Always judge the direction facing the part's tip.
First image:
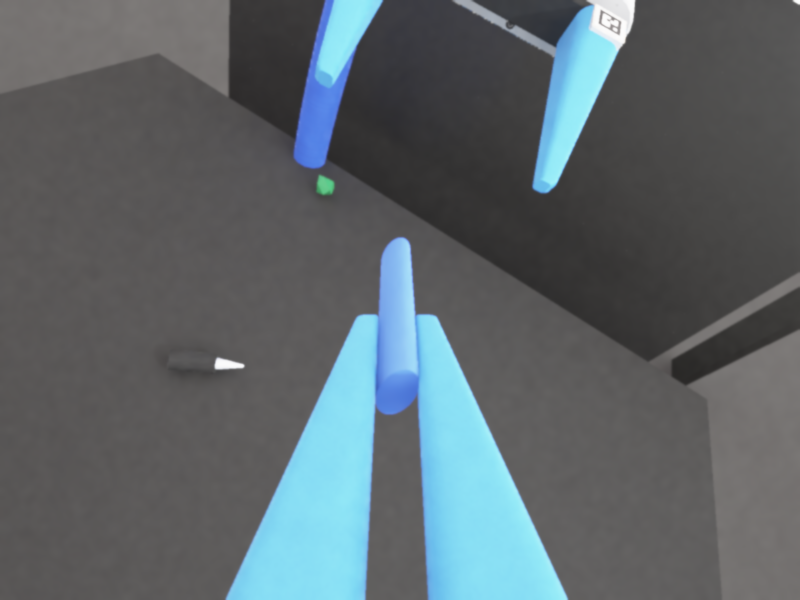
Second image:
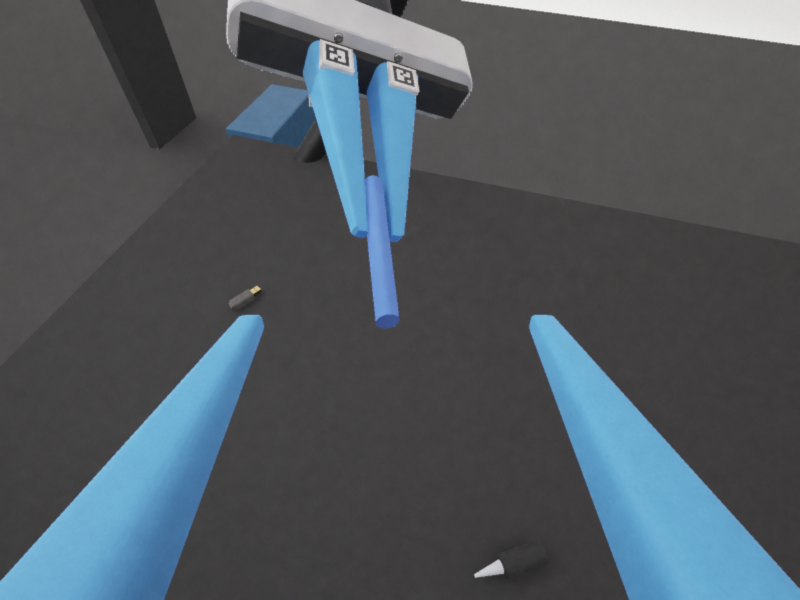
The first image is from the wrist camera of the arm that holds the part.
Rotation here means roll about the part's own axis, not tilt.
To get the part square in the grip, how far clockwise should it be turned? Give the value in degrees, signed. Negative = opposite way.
20.7
